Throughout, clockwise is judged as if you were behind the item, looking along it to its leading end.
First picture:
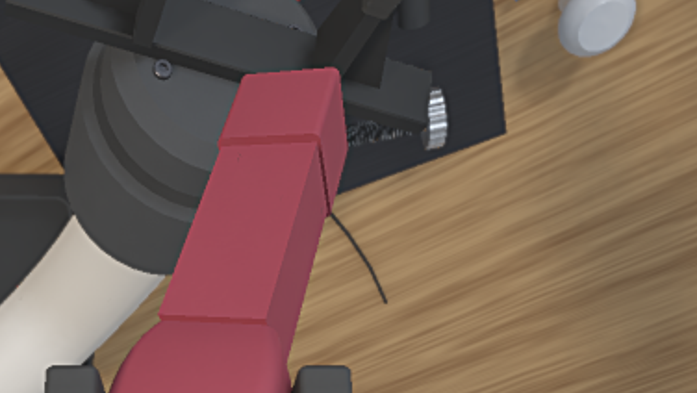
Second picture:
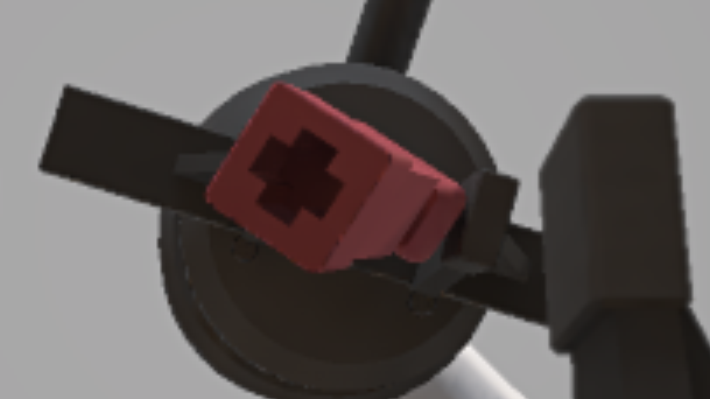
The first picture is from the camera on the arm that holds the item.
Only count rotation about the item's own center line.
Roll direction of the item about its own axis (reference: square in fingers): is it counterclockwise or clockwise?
Counterclockwise
